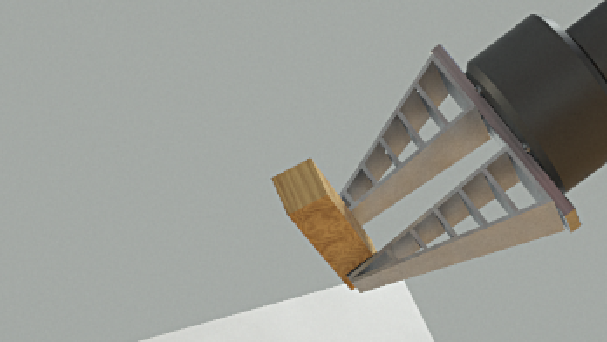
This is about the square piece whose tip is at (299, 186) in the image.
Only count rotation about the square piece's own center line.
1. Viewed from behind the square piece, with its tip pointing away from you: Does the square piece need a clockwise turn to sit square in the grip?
Yes
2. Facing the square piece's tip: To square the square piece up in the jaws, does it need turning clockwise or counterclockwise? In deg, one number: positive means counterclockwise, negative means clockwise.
+10.9
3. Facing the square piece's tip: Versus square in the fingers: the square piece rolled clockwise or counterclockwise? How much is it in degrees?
10.9 degrees clockwise
